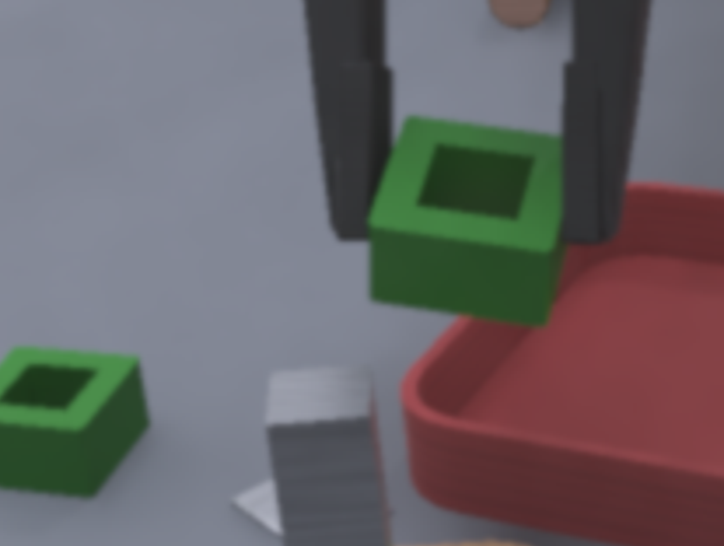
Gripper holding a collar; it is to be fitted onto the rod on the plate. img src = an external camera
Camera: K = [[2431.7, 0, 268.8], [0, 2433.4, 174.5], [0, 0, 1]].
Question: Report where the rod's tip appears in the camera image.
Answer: (319, 394)

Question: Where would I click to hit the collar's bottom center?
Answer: (473, 257)

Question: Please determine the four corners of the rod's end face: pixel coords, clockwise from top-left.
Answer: (270, 372), (370, 364), (369, 416), (265, 424)

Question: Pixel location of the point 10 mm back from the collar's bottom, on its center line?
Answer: (475, 202)

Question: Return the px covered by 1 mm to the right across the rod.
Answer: 7.6

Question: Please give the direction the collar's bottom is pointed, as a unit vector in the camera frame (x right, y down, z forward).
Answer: [0.03, 0.78, 0.63]

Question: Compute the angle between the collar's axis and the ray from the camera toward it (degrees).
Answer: 49°

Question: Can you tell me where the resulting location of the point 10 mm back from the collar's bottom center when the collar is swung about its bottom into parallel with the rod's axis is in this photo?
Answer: (467, 193)

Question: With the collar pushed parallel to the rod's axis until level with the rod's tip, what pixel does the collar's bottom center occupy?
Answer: (476, 286)

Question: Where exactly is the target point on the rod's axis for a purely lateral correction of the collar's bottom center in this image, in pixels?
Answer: (315, 364)

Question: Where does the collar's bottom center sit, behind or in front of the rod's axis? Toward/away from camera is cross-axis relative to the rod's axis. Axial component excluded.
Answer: behind

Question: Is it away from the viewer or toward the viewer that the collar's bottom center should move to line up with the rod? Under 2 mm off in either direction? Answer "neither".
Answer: toward

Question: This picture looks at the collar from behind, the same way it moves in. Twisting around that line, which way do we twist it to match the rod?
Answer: Counterclockwise.

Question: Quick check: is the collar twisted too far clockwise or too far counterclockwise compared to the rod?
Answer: clockwise

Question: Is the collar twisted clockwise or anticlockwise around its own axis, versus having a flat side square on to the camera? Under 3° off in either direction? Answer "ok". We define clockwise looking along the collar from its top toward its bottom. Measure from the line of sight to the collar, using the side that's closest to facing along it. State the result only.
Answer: clockwise

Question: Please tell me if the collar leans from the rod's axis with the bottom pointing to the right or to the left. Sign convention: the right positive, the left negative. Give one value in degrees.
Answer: -5

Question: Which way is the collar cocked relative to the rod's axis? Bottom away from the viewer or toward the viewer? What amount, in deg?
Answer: away, 14°
